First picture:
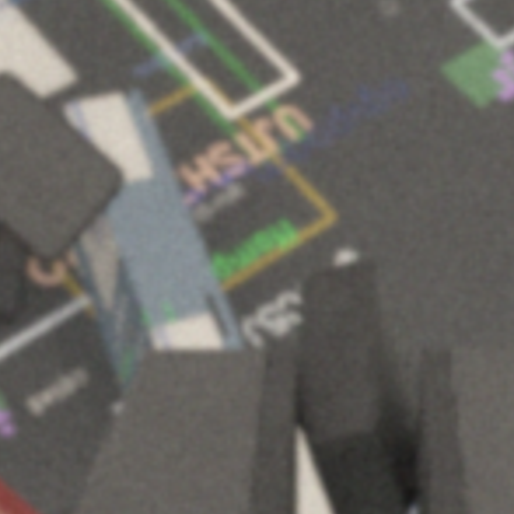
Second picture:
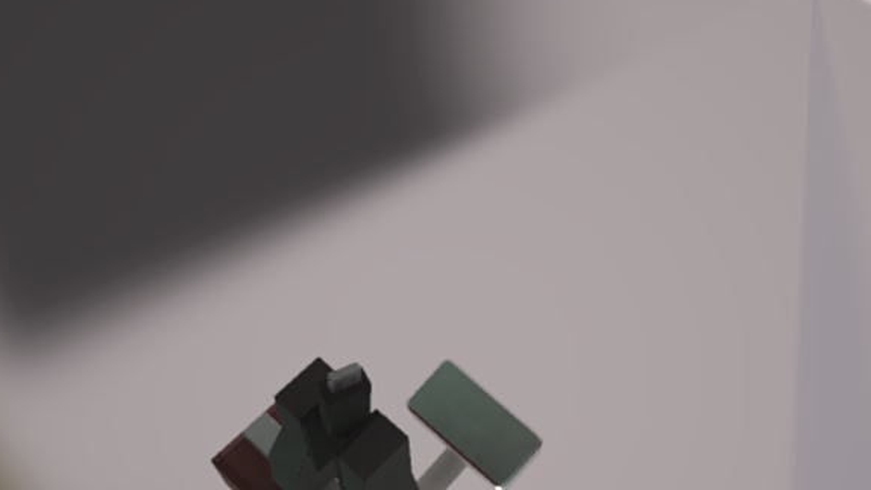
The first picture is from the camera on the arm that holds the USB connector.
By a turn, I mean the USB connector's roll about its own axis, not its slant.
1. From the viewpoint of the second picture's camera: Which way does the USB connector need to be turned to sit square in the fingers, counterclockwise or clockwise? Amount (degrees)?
19° counterclockwise

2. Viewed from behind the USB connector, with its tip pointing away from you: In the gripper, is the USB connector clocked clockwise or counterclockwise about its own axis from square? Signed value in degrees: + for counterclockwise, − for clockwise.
19

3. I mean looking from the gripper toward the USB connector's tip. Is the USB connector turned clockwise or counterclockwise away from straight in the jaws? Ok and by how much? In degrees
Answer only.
19° counterclockwise

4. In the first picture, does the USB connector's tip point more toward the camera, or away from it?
away

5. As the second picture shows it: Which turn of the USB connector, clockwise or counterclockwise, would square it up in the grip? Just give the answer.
counterclockwise
